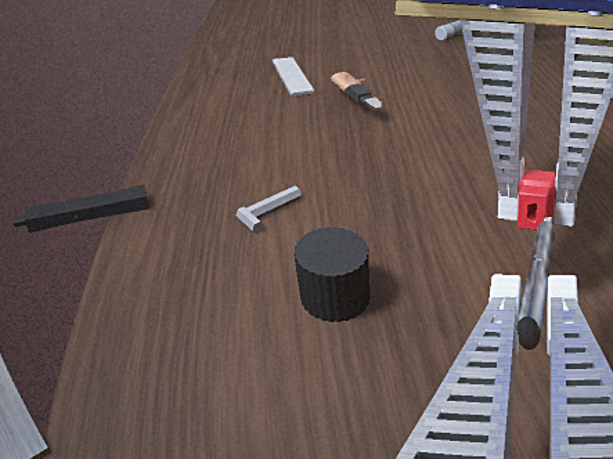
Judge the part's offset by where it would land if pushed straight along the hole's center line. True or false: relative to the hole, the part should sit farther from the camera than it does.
True
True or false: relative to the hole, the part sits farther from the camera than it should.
False
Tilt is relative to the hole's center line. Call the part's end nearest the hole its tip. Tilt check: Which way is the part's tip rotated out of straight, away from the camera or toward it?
The tip is rotated 8.3° toward the camera.
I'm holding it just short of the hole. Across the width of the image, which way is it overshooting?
To the right.
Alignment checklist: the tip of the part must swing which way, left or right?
right
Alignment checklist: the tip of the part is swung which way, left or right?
left
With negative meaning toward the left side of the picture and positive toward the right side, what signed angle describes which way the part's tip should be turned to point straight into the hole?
+3.9°
